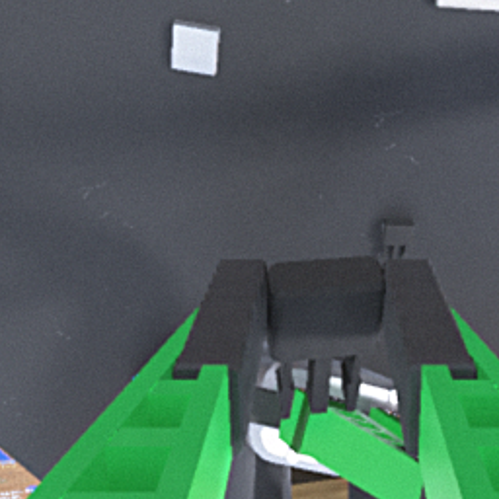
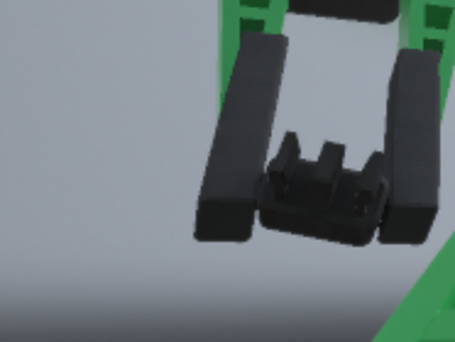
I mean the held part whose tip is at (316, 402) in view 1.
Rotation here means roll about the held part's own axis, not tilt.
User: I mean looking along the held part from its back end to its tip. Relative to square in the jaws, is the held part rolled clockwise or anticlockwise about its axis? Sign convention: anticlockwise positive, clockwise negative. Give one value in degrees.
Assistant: 11

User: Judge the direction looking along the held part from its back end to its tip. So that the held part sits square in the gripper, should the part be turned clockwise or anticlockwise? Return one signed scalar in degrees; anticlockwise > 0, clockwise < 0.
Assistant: -11

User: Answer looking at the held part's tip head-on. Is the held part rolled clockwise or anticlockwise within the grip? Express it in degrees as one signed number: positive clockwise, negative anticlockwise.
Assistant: 11
